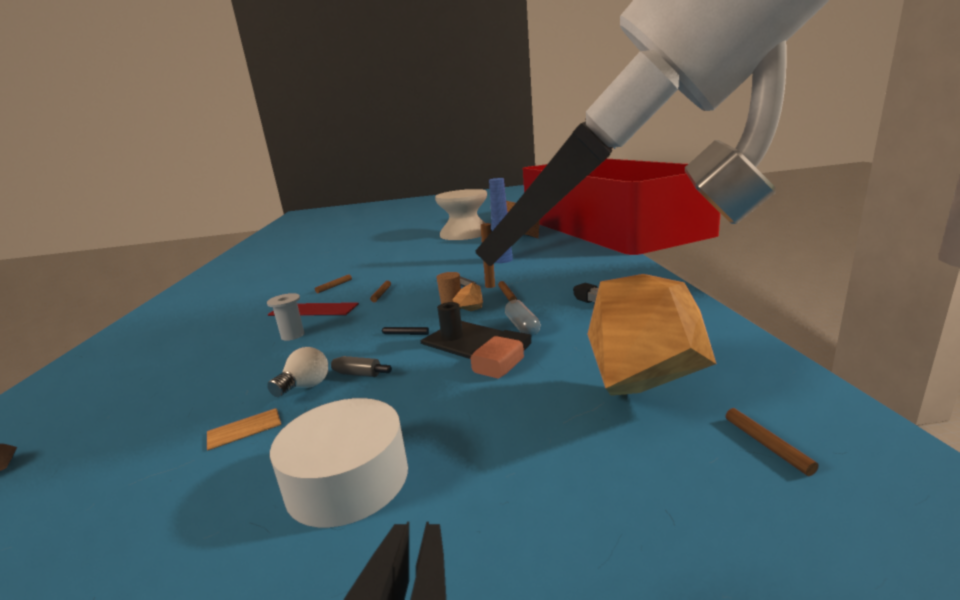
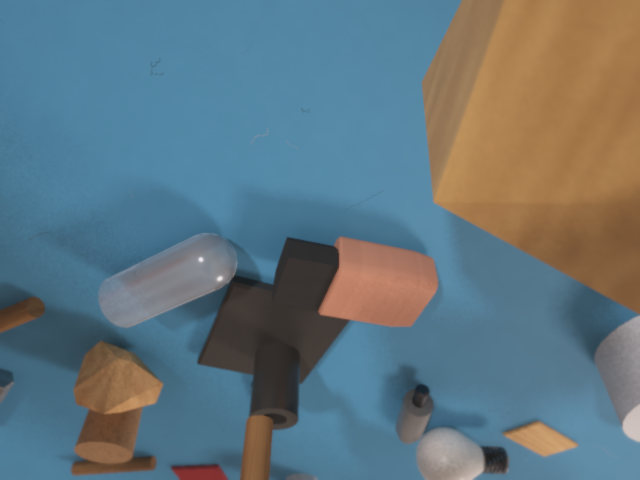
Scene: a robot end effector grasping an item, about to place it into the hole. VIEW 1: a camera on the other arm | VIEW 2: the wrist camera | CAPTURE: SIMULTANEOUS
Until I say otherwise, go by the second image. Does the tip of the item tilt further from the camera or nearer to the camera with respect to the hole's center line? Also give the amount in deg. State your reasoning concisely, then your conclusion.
Tip at [259, 421]
10 mm back along its center line: [256, 460]
If it were straight, that would be at [256, 460]
The difference has a component of 0.2 px nearer to the camera
At about 1.54 px/mm, that's 0.2 / 1.54 = 0.1 mm
Its back end leans asin(0.1 / 10) = 1° that way, so its tip points further from the camera
=> 1° further

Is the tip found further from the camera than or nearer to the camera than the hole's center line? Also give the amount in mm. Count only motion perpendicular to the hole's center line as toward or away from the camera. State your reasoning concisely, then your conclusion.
The second image: tip at [259, 421], hole at [273, 419]
The first image: tip at [490, 286], hole at [448, 306]
Let g be the gap along the axis, d the offset away from the second image's camera, and s the offset to the right in the second image
s ≈ -3.9 mm
In the second image it looks 0.6 mm out along the axis: 0.91 g + 0.41 d + 0.01 s = 0.6
In the first image it looks 30.3 mm across the axis (right is positive): -0.87 d - 0.5 s = 30.3
Solving: g = 15.4 mm, d = -32.6 mm
=> 32.6 mm nearer

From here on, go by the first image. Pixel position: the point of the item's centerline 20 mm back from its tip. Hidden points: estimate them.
[488, 258]

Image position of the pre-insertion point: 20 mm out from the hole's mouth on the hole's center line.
[444, 279]

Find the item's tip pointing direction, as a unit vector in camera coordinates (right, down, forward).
[0.08, 0.93, 0.36]

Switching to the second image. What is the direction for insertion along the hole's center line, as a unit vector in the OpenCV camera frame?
[0.00, -0.73, 0.69]

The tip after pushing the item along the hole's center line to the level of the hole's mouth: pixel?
[264, 368]

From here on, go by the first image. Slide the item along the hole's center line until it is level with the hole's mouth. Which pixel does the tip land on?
[492, 307]

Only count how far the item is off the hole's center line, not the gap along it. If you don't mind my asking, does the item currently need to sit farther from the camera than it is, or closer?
farther
